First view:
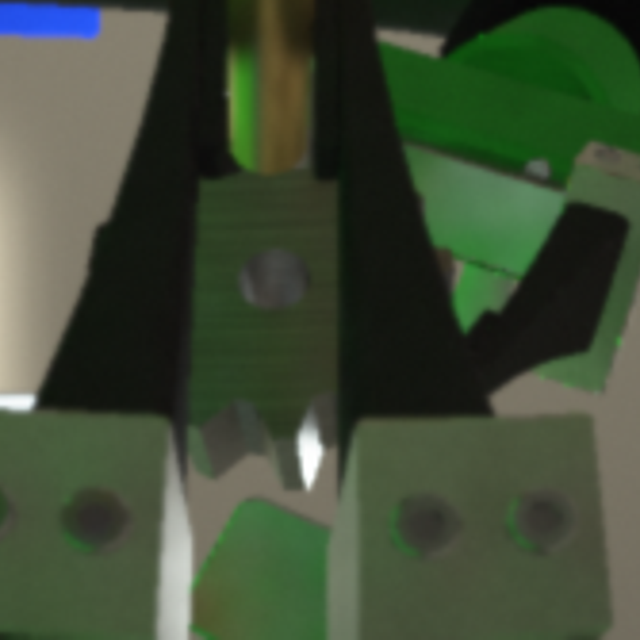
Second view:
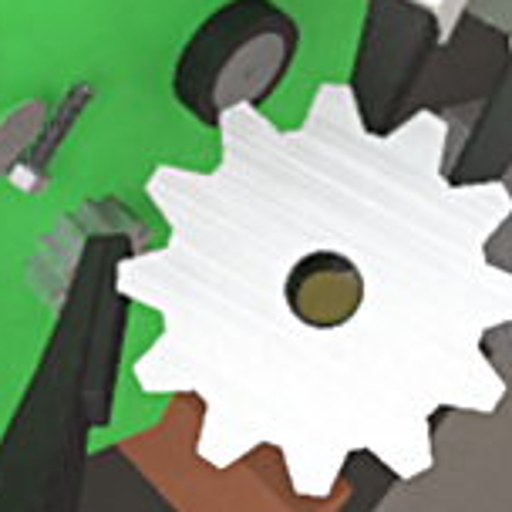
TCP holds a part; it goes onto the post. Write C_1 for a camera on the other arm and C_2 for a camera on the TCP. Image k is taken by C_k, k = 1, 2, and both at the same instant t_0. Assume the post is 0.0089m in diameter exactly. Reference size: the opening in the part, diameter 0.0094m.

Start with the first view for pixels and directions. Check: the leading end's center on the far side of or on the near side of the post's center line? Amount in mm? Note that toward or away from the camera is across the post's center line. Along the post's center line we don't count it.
3.1 mm to the near side
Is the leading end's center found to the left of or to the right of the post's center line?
Right
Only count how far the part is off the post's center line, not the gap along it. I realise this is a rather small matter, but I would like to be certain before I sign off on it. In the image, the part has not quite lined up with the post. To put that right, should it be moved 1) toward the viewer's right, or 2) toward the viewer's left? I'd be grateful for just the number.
2
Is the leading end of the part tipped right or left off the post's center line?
Left
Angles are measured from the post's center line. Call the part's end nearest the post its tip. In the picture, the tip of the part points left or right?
left
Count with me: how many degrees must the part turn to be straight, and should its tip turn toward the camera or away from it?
2 degrees, toward the camera.
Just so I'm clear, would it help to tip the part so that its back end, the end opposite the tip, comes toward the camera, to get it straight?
No
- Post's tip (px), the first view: (268, 143)
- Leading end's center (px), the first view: (274, 278)
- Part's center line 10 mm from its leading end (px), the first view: (280, 314)
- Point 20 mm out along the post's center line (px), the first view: (267, 231)
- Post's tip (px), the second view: (326, 300)
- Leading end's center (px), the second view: (324, 286)
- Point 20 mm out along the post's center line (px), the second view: (312, 302)
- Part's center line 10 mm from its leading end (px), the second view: (324, 288)
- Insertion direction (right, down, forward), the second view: [0.14, 0.21, 0.97]
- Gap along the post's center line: 27.4 mm
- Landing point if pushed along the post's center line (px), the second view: (342, 286)
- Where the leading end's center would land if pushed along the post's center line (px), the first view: (277, 164)
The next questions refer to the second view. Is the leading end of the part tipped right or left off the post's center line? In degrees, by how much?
6 degrees left
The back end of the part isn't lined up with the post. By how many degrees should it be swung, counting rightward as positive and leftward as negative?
-6°
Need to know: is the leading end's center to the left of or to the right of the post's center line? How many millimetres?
2.4 mm right
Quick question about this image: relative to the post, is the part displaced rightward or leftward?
It's displaced rightward.
